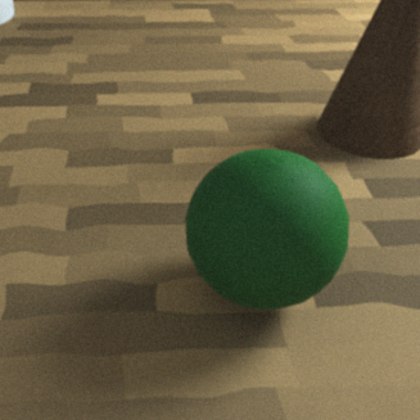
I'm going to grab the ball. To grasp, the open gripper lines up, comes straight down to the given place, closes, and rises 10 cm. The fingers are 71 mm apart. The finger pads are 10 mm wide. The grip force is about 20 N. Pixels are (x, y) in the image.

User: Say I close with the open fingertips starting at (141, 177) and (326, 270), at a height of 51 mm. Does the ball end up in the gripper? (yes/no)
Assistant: no
